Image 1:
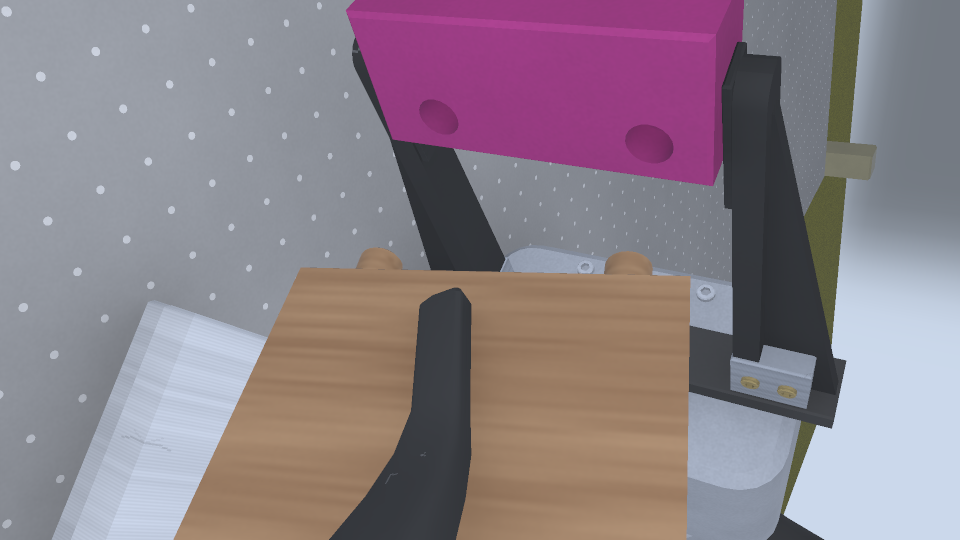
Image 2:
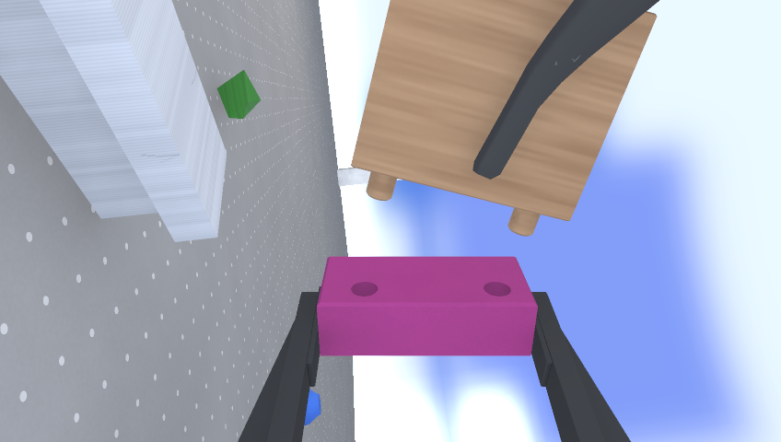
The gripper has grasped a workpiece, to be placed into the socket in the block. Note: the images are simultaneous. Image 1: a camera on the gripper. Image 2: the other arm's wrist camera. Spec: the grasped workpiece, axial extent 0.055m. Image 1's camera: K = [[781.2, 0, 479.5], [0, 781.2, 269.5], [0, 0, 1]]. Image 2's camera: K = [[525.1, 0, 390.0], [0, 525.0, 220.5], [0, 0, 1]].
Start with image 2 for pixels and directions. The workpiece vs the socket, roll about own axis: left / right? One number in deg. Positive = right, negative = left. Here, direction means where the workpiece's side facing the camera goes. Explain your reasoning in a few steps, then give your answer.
Across its leading end, its midline runs from (365, 193) to (531, 234)
Matched to the socket, that would run from (365, 193) to (530, 233)
So it's rolled about 1° left
So: -1
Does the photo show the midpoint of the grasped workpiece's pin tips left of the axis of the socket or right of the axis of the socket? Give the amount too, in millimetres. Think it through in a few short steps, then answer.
Leading end at (449, 214), socket at (430, 288)
Gap along the axis ≈ 24.5 mm
Pushed straight in, it lands at (445, 297)
Its miss has a component of 14.8 px right
Scale that way ≈ 3.7 px/mm
Offset = 14.8 / 3.7 = 4.0 mm
So: 4.0 mm right
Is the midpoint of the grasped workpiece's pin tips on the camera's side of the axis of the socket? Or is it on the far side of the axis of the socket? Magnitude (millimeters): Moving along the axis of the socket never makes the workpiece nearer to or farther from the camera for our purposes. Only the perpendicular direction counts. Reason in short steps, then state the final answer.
Image 2: leading end at (449, 214), socket at (430, 288)
Image 1: leading end at (500, 262), socket at (537, 130)
Let g be the gap along the axis, d the offset away from image 2's camera, and s the offset to the right in image 2
s ≈ 4.0 mm
In image 2 it looks 18.6 mm out along the axis: 0.84 g + 0.54 d - 0.01 s = 18.6
In image 1 it looks 18.8 mm out along the axis: 0.72 g - 0.62 d - 0.3 s = 18.8
Solving: g = 24.6 mm, d = -3.7 mm
So: 3.7 mm to the camera's side
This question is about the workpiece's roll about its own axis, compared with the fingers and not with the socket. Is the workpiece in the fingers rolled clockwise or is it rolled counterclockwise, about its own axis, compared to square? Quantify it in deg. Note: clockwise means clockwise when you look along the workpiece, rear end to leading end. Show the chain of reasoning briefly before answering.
Across its leading end, its midline runs from (365, 193) to (531, 234)
Square in the fingers, that would run from (368, 203) to (522, 224)
So it's rolled about 17° clockwise
So: 17 degrees clockwise
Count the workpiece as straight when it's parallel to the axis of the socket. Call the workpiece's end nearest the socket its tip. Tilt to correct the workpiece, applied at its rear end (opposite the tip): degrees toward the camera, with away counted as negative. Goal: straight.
4°
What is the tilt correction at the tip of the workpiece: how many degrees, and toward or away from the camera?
4° away from the camera
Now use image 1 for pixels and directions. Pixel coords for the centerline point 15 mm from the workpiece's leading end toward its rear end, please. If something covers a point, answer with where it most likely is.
(481, 344)
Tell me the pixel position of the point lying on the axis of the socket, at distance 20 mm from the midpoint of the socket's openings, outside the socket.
(485, 216)
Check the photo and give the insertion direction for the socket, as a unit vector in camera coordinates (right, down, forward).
[0.42, -0.73, 0.54]
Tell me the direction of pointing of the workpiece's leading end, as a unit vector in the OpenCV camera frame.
[0.19, -0.73, 0.66]
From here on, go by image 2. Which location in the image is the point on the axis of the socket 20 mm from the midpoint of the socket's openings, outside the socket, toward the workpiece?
(433, 223)
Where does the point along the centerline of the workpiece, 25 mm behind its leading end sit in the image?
(481, 116)
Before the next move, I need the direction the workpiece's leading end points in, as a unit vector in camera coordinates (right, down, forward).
[-0.25, 0.89, 0.38]
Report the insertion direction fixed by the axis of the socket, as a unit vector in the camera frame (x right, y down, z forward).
[0.00, 0.91, 0.42]
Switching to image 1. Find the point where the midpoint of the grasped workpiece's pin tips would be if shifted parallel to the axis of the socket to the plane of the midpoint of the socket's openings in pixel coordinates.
(561, 152)
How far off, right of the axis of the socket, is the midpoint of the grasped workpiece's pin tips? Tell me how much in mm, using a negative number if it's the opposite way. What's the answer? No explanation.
5.2
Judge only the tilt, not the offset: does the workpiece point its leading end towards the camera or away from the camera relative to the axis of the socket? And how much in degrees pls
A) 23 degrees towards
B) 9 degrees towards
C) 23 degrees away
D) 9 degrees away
D
